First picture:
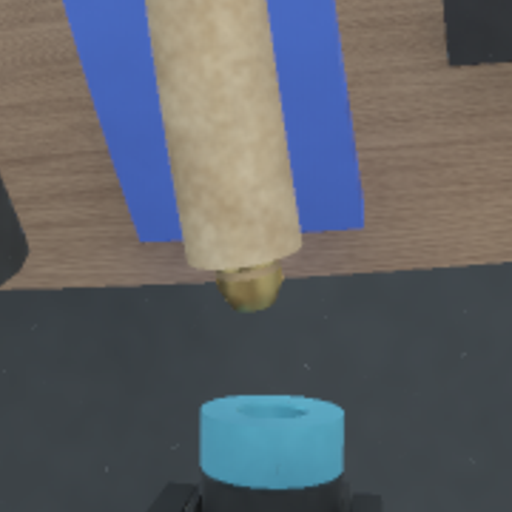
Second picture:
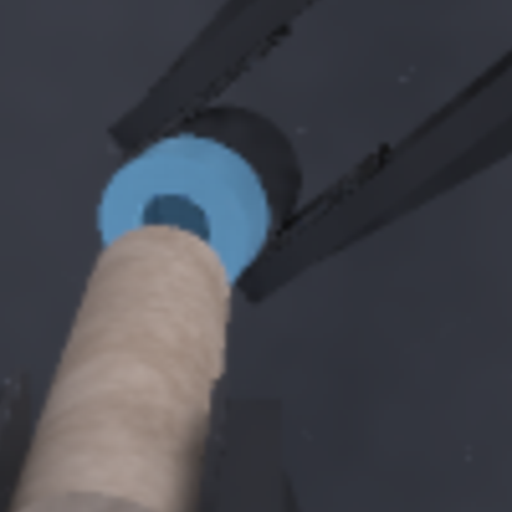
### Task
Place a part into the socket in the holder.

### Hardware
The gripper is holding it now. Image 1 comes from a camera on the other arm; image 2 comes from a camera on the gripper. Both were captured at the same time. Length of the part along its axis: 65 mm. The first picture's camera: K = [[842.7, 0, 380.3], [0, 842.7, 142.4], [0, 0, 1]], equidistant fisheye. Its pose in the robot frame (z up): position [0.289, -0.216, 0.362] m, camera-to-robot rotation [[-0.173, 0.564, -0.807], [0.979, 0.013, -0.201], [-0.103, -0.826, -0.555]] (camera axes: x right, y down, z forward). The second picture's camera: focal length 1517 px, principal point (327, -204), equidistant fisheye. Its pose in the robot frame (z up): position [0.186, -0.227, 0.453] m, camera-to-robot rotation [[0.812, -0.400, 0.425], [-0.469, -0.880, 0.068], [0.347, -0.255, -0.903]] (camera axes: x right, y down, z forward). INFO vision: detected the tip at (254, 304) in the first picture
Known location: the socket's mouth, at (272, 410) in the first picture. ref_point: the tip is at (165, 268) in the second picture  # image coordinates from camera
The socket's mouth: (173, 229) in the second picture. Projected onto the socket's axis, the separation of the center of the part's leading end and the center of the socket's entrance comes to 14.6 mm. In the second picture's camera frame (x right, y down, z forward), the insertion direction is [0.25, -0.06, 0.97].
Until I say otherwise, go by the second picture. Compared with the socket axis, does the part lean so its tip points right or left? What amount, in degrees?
16° left
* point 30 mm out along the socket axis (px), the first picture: (278, 184)
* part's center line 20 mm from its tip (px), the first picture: (227, 149)
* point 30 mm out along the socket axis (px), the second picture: (72, 322)
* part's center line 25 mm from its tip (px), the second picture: (144, 357)
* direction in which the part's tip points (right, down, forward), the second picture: [-0.02, -0.04, 1.00]
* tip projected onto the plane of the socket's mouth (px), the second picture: (208, 225)
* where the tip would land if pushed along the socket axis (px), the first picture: (252, 416)
